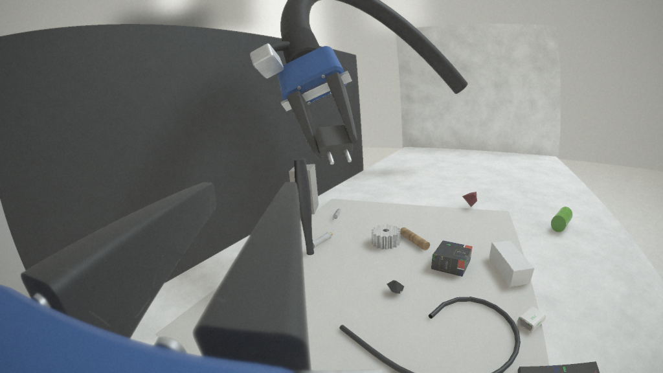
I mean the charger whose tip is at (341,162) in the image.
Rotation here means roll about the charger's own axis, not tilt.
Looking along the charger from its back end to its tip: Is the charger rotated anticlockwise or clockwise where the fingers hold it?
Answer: Anticlockwise
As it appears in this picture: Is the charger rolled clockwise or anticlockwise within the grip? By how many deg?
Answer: 27 degrees clockwise
